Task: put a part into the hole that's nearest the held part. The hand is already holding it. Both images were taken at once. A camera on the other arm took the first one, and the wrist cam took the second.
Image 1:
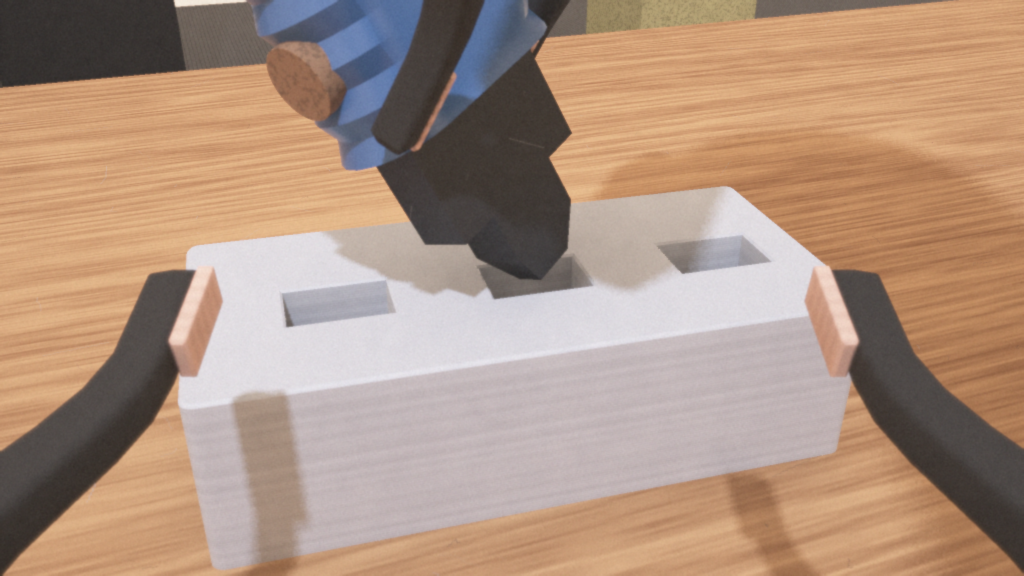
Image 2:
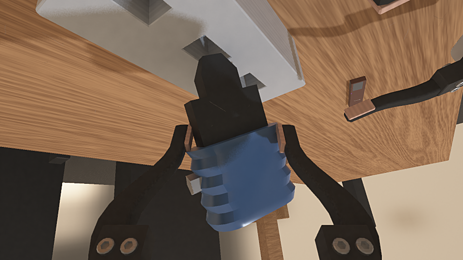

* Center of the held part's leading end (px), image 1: (543,264)
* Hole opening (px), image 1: (535,275)
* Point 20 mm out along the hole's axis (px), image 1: (536,197)
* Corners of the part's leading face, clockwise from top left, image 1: (546,249), (567,249), (541,280), (519,279)
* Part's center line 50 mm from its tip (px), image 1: (439,77)
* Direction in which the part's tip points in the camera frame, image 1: [0.45, 0.76, 0.46]
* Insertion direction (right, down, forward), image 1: [0.00, 0.87, 0.49]
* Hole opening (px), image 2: (207,53)
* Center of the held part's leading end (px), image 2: (209,56)
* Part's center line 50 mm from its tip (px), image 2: (234,141)
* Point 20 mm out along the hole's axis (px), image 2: (210,83)
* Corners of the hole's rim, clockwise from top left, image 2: (182,49), (204,35), (230,57), (210,68)
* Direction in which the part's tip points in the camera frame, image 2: [-0.28, -0.96, -0.07]
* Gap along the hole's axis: 4.1 mm
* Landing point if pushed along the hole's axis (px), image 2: (209,50)
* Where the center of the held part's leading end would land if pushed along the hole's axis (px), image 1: (543,279)
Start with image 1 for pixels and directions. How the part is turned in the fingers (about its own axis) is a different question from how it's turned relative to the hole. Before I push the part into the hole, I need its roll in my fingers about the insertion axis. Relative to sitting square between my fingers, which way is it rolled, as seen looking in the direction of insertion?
Clockwise
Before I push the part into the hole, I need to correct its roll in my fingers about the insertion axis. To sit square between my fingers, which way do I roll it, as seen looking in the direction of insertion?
Counterclockwise
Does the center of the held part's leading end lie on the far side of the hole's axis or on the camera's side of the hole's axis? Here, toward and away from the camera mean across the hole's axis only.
Camera's side
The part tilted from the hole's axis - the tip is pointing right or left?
Right
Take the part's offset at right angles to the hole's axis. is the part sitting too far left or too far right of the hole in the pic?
too far right
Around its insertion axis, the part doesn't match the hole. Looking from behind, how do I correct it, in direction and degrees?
Clockwise by 35°
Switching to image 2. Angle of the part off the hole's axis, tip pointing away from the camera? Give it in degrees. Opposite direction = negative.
-25
